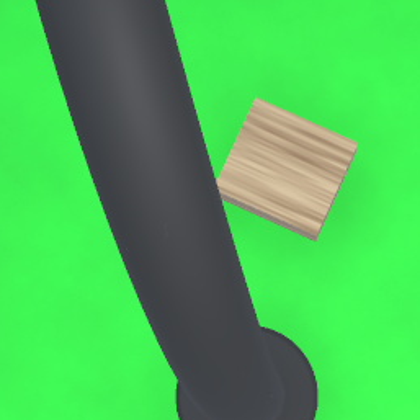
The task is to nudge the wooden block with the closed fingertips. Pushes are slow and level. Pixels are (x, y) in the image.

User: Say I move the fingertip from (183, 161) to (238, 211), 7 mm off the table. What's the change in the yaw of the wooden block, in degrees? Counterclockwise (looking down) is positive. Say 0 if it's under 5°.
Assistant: 34
